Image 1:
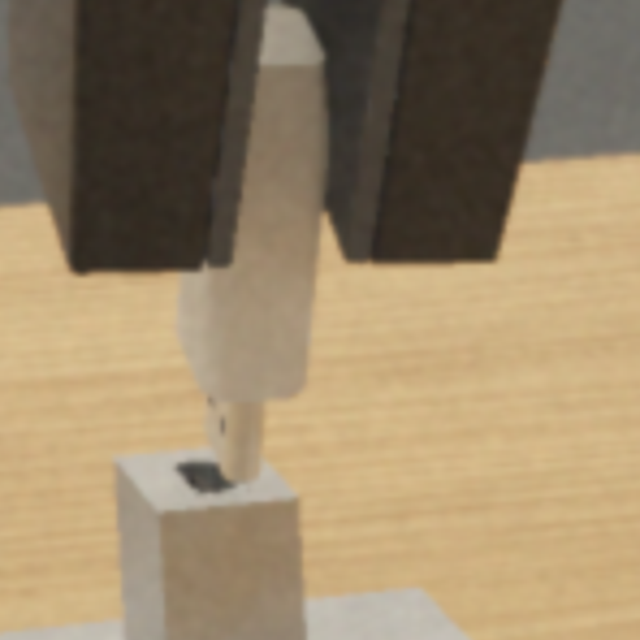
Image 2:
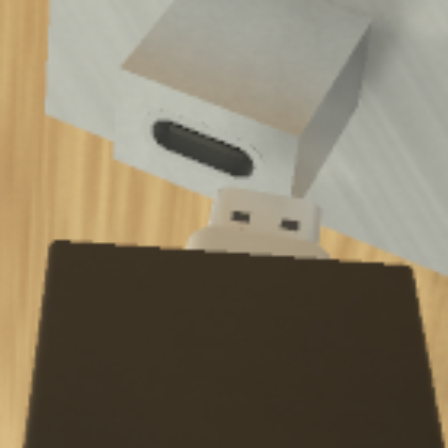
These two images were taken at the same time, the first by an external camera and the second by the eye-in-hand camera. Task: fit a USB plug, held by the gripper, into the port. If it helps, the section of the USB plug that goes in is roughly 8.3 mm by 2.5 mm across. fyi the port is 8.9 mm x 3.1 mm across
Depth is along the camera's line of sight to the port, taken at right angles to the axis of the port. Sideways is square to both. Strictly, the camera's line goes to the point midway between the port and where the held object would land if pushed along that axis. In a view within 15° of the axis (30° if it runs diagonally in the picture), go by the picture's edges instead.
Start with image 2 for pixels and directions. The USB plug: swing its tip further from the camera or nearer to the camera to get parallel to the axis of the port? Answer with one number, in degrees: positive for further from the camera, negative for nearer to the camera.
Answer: -9

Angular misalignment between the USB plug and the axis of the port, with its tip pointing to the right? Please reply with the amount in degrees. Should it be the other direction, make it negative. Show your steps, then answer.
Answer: Tip at [268, 203]
10 mm back along its center line: [253, 299]
If it were straight, that would be at [212, 294]
The difference has a component of 36.6 px to the right
At about 14.42 px/mm, that's 36.6 / 14.42 = 2.5 mm
Its tail end leans asin(2.5 / 10) = 14° that way, so its tip points to the left
Final answer: -14
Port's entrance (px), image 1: [205, 477]
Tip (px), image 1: [231, 454]
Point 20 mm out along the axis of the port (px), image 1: [189, 192]
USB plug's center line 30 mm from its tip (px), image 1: [268, 58]
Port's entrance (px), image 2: [202, 148]
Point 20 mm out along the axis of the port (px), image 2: [79, 326]
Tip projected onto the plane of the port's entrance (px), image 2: [284, 176]
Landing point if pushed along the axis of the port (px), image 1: [234, 501]

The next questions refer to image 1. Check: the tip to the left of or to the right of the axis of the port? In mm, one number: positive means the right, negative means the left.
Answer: 1.8

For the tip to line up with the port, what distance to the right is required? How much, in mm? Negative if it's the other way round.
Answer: -1.8
